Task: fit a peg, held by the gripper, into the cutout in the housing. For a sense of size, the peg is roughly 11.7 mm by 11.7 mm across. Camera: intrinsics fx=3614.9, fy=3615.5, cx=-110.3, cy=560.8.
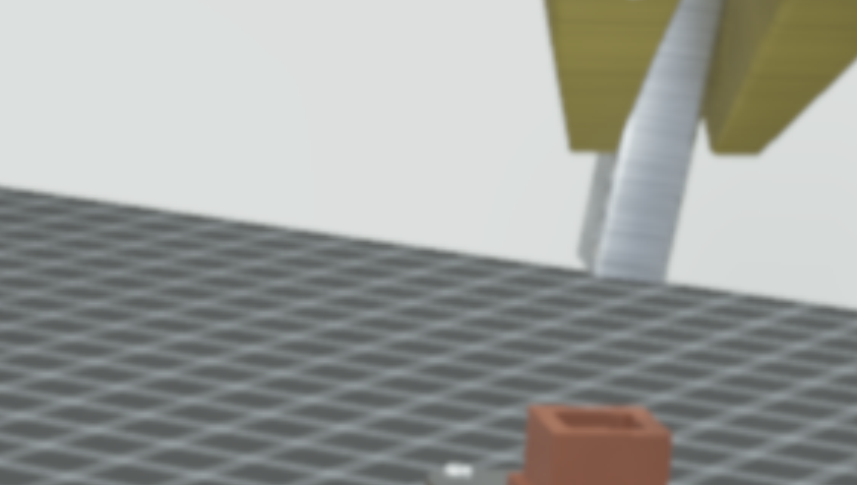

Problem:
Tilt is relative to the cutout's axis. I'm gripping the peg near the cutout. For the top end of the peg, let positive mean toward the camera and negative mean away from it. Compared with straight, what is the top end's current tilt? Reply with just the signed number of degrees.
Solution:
4
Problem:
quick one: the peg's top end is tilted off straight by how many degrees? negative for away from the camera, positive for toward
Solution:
+4°
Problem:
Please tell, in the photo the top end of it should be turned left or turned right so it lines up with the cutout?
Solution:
left
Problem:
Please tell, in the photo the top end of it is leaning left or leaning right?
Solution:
right
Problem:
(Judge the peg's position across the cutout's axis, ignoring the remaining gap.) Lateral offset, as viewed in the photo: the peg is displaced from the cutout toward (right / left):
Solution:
Right
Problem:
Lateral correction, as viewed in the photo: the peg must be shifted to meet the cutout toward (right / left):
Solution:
Left
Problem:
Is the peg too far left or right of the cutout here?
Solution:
right
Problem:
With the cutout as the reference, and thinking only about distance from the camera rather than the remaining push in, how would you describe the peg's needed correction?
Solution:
Further from the camera
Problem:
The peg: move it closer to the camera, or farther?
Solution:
Farther
